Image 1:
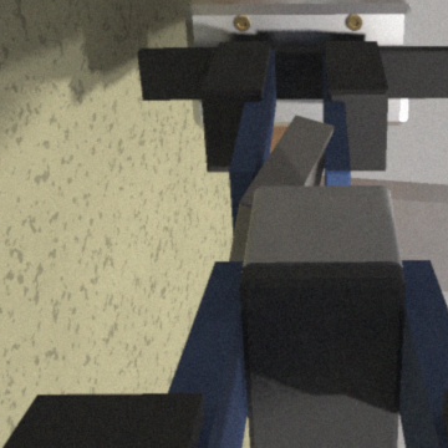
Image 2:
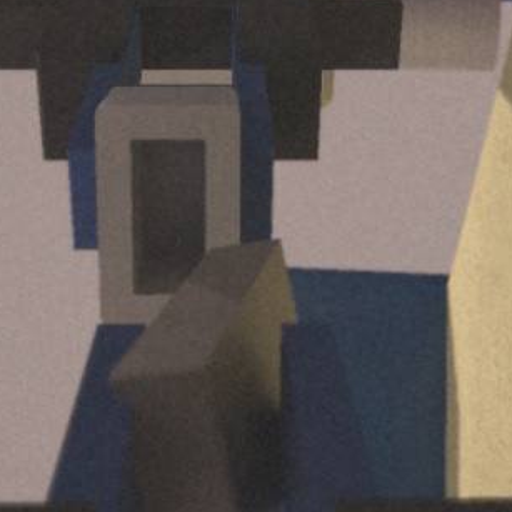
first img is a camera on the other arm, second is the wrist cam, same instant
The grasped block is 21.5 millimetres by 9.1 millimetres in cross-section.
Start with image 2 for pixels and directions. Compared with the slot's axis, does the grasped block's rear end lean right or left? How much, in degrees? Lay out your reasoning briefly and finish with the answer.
Tip at [263, 322]
30 mm back along its center line: [209, 428]
If it were straight, that would be at [276, 429]
The difference has a component of 66.7 px left
At about 10.01 px/mm, that's 66.7 / 10.01 = 6.7 mm
Its rear end leans asin(6.7 / 30) = 13° that way, so its tip points right
=> Left, 13°
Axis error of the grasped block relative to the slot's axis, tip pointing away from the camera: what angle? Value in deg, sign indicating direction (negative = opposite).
0
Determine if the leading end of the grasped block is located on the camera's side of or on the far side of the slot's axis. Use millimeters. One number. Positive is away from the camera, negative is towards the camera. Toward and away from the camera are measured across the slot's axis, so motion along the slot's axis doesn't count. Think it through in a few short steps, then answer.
Image 2: tip at [263, 322], slot at [168, 218]
Image 1: tip at [253, 257], slot at [322, 276]
Let g be the gap along the axis, d the offset away from image 2's camera, and s the offset to the right in image 2
s ≈ 13.0 mm
In image 2 it looks 11.0 mm out along the axis: 0.26 g + 0.95 d - 0.16 s = 11.0
In image 1 it looks 3.5 mm out along the axis: 0.58 g - 0.81 d - 0.01 s = 3.5
Solving: g = 18.4 mm, d = 8.7 mm
=> 8.7
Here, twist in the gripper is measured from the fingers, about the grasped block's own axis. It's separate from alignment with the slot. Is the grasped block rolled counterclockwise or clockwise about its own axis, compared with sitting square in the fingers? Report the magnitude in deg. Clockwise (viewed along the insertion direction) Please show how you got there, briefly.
Across its tip, its midline runs from [232, 326] to [294, 318]
Square in the fingers, that would run from [231, 319] to [295, 324]
So it's rolled about 12° counterclockwise
=> Counterclockwise, 12°
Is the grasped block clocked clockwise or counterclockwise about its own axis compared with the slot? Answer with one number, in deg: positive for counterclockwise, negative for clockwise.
12
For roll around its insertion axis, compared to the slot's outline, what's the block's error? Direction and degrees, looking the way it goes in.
Counterclockwise 12°
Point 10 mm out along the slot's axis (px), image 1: [322, 241]
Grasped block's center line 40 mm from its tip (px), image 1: [305, 162]
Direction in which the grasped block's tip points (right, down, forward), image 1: [-0.21, 0.43, -0.88]
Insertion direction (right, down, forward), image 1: [0.01, 0.44, -0.90]
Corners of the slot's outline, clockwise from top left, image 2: [130, 139], [205, 139], [206, 294], [133, 294]
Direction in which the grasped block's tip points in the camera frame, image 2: [0.20, -0.21, 0.96]
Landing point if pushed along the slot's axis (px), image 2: [257, 277]
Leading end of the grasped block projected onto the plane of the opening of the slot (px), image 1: [244, 321]
